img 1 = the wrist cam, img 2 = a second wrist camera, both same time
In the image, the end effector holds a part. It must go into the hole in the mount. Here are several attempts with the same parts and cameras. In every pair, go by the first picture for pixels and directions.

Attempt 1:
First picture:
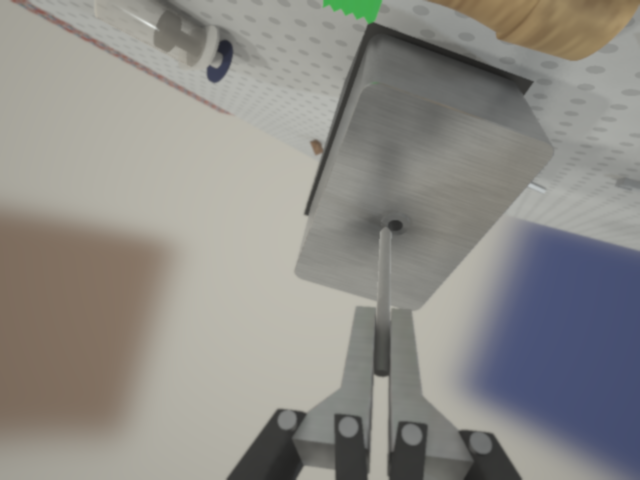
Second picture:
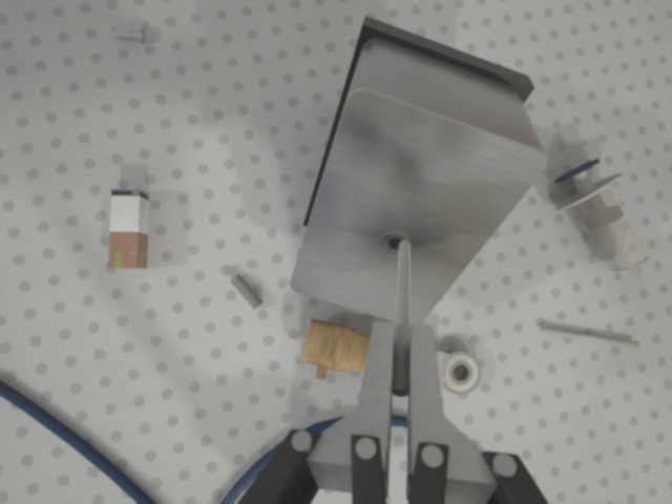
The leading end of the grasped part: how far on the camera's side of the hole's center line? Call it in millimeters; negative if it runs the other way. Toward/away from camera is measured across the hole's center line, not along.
-1.7
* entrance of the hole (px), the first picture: (395, 225)
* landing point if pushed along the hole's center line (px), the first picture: (385, 228)
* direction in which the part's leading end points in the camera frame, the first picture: [0.15, -0.69, 0.71]
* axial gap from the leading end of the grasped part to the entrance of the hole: 0.1 mm

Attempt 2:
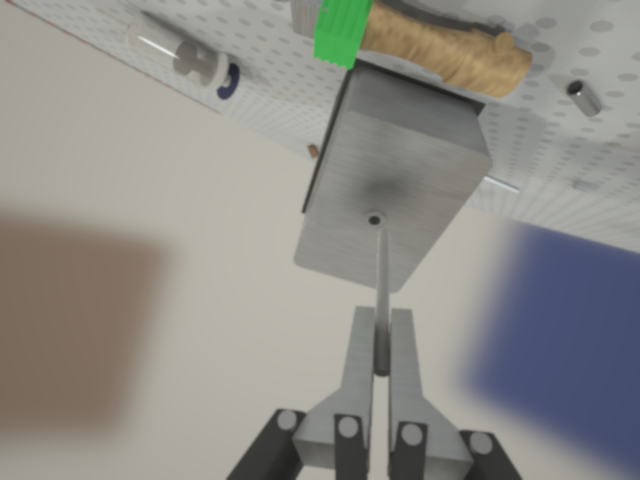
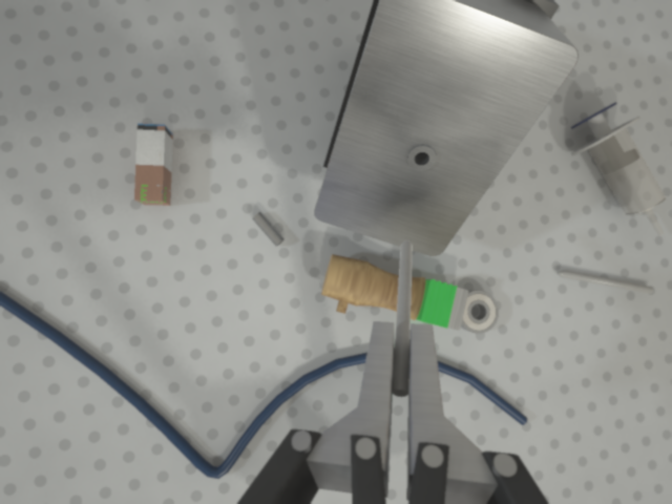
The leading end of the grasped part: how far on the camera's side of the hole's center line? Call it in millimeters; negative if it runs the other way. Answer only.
20.8
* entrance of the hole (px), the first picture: (374, 220)
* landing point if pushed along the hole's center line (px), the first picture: (385, 188)
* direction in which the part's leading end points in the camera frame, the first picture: [0.13, -0.69, 0.71]
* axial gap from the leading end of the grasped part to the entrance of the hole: 28.9 mm

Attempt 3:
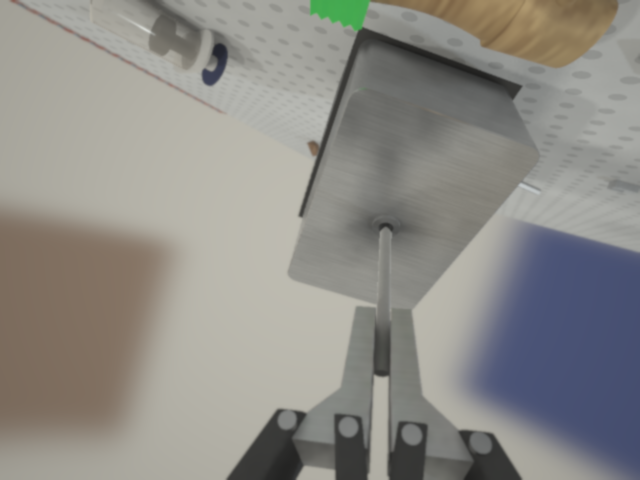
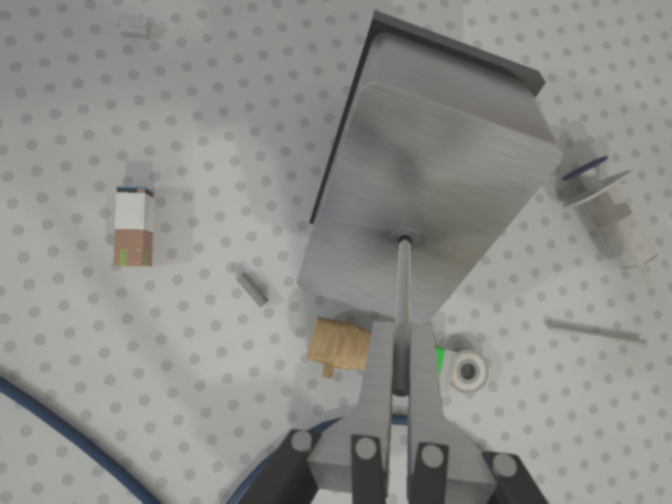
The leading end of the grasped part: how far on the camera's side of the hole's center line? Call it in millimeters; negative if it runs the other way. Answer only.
0.0
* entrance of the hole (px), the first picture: (385, 228)
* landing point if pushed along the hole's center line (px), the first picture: (385, 228)
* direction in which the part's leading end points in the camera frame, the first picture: [0.15, -0.69, 0.71]
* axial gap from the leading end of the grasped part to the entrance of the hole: 0.4 mm

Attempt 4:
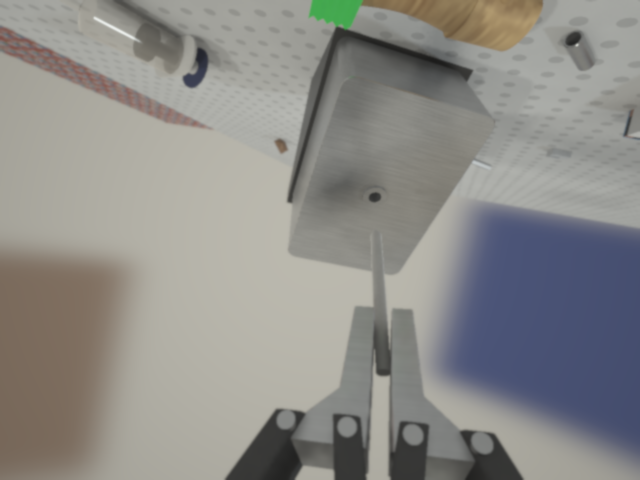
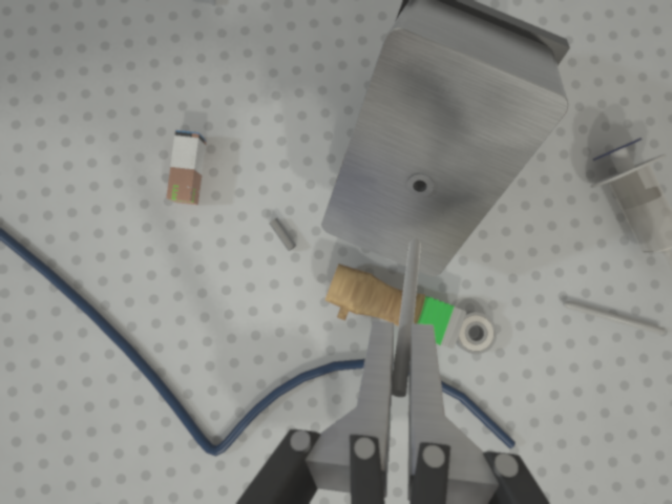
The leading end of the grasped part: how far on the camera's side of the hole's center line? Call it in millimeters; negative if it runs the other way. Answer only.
5.4
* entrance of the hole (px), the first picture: (374, 197)
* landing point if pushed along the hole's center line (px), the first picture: (369, 189)
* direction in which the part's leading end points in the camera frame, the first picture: [0.08, -0.67, 0.74]
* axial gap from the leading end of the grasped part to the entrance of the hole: 29.9 mm
